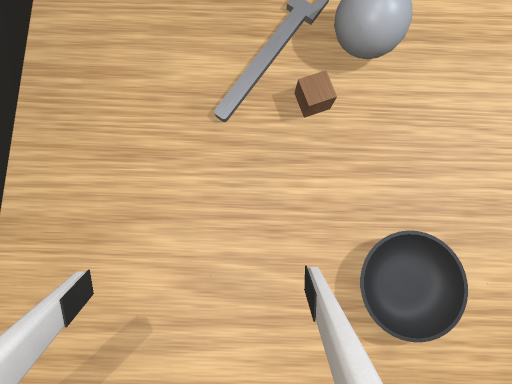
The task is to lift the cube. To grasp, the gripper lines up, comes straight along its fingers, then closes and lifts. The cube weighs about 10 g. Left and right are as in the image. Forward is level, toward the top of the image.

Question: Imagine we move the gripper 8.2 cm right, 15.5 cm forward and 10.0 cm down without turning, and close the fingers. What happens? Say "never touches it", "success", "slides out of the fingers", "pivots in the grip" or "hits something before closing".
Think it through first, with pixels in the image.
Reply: Open fingertips: (255, 87) and (374, 86)
Their height above the table: 1.7 cm
Way in: clear.
The fingers overlap it by 1.3 cm from their tips.
Width at the pads: 3.1 cm
Once gripped, the pads press on it head-on.
Weight: about 10 g
Center of mass: (314, 94)
The pads can hold that.
Answer: success

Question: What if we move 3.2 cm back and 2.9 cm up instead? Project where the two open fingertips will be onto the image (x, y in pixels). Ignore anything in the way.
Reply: (49, 374) and (318, 368)

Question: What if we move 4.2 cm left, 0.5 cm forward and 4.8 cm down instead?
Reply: (63, 266) and (227, 263)
